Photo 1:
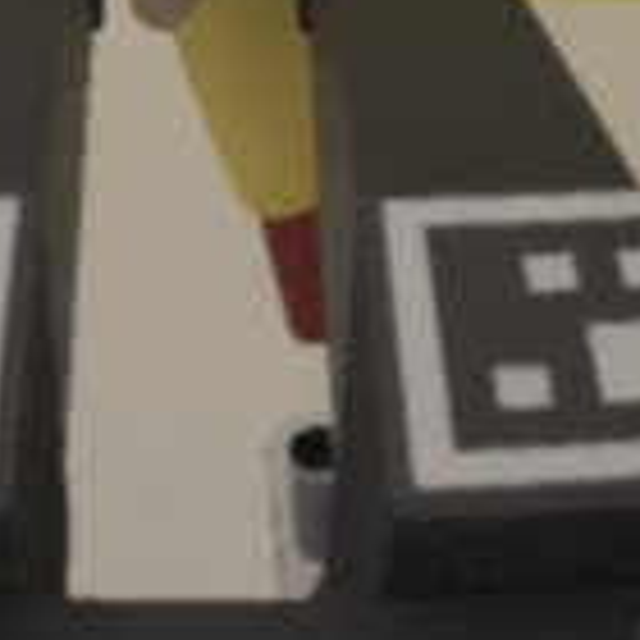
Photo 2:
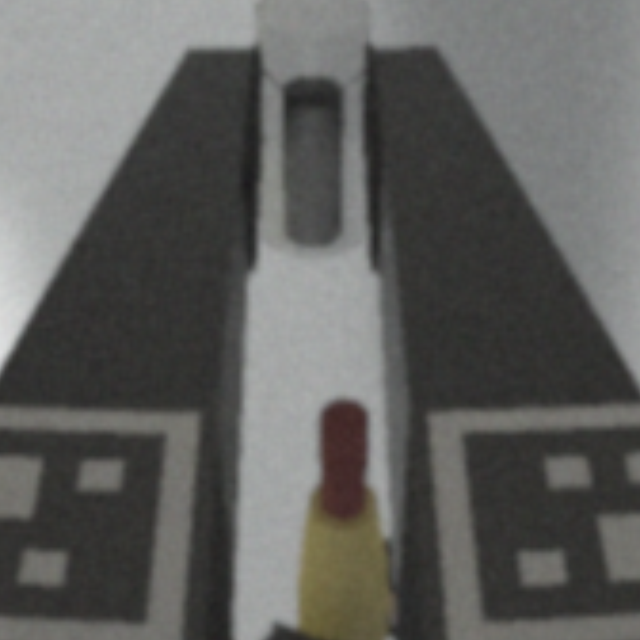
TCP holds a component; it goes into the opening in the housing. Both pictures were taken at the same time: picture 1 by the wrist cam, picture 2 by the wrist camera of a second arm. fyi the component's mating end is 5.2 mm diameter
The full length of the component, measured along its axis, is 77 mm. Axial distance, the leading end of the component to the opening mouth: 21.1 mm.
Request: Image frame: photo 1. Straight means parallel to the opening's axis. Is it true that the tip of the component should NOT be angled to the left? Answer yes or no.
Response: no

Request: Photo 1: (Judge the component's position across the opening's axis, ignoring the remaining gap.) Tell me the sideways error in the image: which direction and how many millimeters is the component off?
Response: Right, 0.9 mm

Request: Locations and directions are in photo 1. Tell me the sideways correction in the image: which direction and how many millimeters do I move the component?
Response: Left, 0.9 mm

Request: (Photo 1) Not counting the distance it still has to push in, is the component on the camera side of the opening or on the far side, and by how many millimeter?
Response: On the camera side, 4.0 mm.

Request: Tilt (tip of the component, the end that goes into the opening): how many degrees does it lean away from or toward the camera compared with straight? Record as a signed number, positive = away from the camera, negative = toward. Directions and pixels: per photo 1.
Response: -4°

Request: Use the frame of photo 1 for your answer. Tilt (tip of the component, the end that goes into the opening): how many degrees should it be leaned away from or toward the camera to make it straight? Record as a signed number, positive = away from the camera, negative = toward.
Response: 4°
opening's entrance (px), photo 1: (317, 447)
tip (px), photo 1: (319, 324)
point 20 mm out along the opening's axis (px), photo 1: (307, 300)
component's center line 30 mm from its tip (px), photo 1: (244, 28)
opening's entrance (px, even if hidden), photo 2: (313, 231)
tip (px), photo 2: (344, 416)
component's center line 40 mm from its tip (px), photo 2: (342, 616)
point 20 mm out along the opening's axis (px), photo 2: (313, 390)
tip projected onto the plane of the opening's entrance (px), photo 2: (346, 247)
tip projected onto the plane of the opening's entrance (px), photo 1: (329, 480)
